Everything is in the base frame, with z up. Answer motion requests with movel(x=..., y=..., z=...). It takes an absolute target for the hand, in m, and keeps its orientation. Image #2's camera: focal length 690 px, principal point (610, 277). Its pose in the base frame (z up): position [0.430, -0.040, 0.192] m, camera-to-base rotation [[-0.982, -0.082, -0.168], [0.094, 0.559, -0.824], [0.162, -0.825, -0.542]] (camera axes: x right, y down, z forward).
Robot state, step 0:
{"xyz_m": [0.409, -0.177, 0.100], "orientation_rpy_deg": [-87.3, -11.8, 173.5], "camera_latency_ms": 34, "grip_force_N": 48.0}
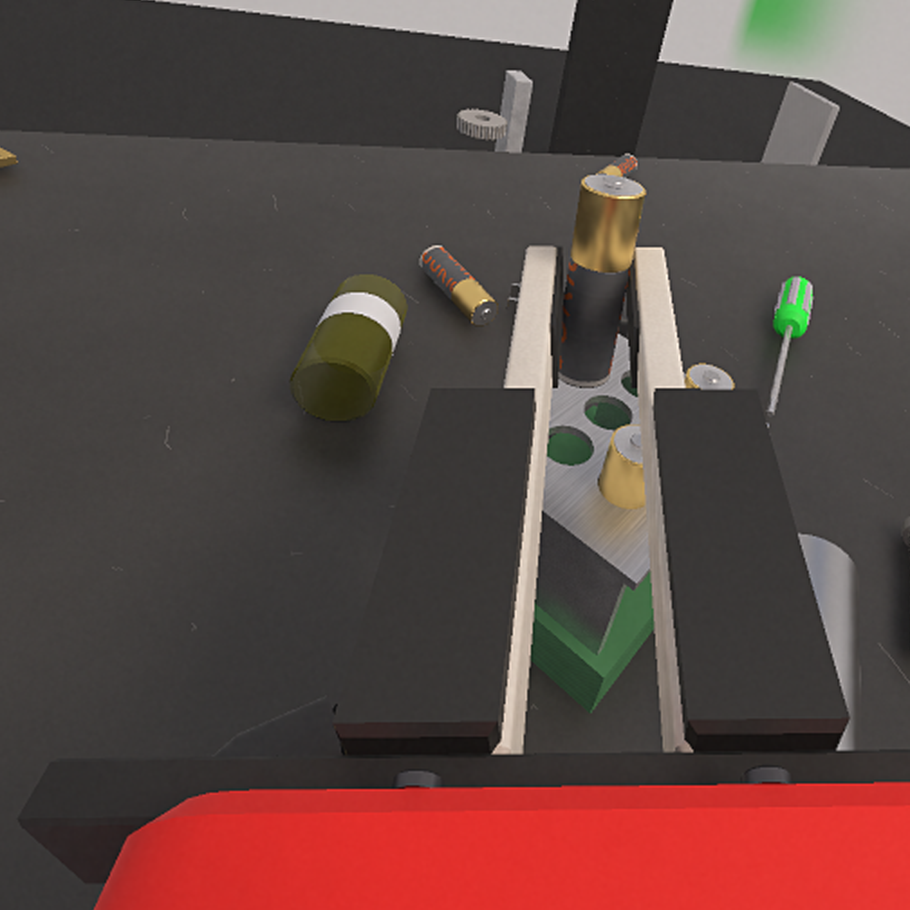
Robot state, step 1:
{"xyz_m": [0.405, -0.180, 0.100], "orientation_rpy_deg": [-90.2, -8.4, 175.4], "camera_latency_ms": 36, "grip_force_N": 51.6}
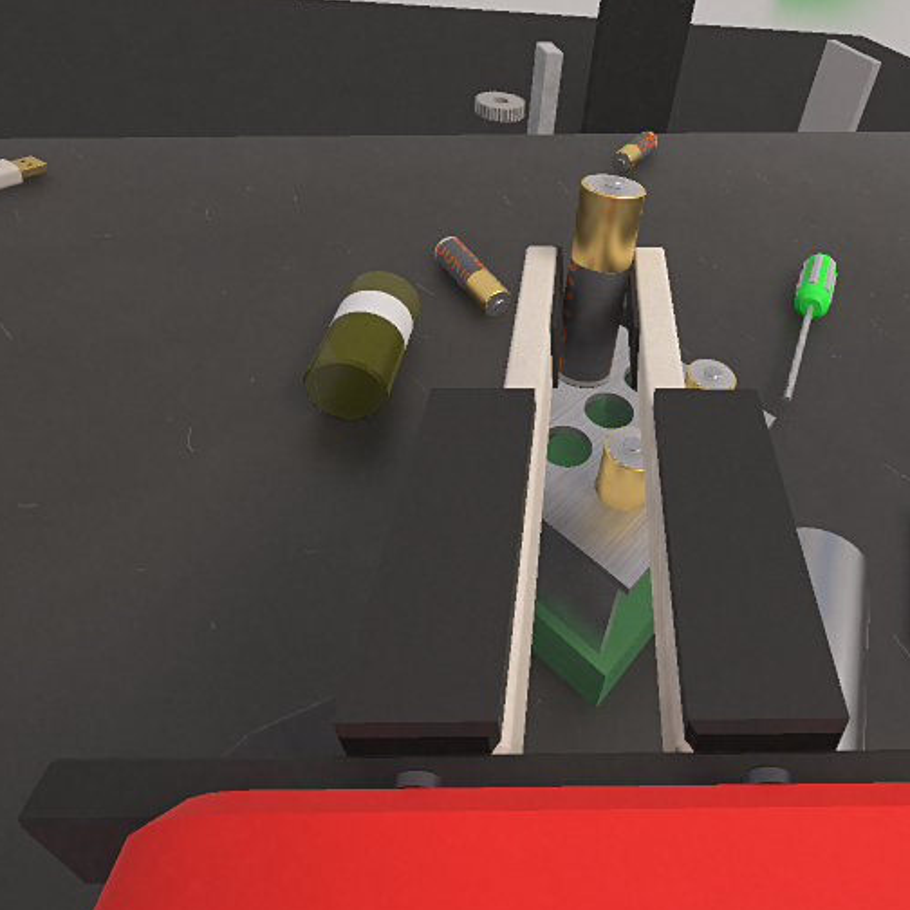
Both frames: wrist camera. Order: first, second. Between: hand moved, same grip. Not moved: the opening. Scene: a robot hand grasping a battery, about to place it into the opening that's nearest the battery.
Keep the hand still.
movel(x=0.405, y=-0.180, z=0.100)

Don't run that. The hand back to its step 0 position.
movel(x=0.409, y=-0.177, z=0.100)

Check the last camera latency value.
36 ms
